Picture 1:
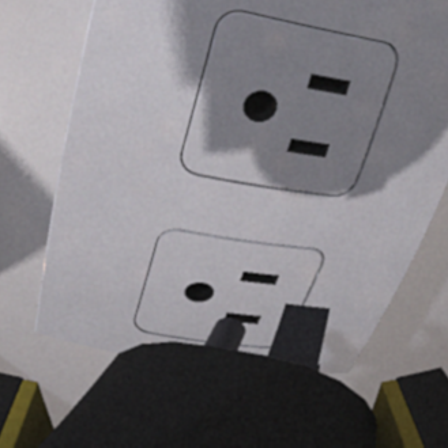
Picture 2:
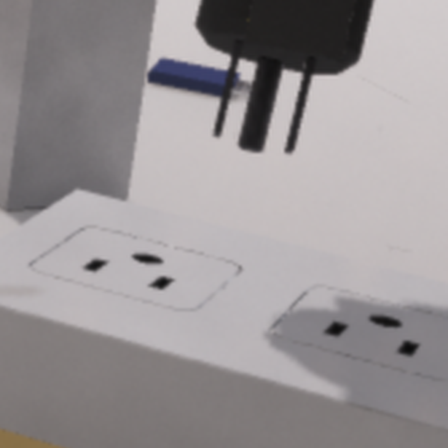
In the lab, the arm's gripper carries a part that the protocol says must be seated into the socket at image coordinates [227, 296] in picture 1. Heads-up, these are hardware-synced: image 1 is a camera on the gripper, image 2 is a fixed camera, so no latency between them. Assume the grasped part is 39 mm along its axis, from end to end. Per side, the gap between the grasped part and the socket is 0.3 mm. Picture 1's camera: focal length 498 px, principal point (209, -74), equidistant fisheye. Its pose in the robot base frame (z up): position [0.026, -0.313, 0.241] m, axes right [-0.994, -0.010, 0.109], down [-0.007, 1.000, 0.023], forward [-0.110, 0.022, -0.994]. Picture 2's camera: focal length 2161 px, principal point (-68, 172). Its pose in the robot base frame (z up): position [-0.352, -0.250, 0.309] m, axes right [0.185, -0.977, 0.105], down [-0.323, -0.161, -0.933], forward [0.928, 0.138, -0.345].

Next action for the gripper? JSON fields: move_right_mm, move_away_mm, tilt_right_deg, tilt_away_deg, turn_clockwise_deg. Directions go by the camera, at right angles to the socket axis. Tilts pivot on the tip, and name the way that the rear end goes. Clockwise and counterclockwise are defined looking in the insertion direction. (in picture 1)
{"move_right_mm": -6.3, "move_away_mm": 15.4, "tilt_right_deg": 20, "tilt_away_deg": 6, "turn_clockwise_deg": 14}
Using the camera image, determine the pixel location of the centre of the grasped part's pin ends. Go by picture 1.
(269, 333)
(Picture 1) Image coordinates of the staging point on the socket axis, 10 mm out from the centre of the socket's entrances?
(230, 328)
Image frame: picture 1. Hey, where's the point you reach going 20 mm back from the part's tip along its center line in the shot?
(231, 428)
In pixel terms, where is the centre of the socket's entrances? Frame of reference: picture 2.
(137, 266)
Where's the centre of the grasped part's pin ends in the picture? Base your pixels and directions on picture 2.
(251, 147)
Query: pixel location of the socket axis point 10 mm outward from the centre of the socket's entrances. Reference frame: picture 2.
(146, 214)
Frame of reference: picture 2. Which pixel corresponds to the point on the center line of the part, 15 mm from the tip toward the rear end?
(271, 64)
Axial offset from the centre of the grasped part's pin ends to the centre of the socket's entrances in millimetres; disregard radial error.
27 mm
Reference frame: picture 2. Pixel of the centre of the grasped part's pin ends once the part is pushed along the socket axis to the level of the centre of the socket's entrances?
(224, 290)
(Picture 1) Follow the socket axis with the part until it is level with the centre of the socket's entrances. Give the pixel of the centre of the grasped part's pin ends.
(250, 237)
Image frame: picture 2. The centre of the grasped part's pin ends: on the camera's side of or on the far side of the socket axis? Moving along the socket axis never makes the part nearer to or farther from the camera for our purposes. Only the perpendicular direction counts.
camera's side
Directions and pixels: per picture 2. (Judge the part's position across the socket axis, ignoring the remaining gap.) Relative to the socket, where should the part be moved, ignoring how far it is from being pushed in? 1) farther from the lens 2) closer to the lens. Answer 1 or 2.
1
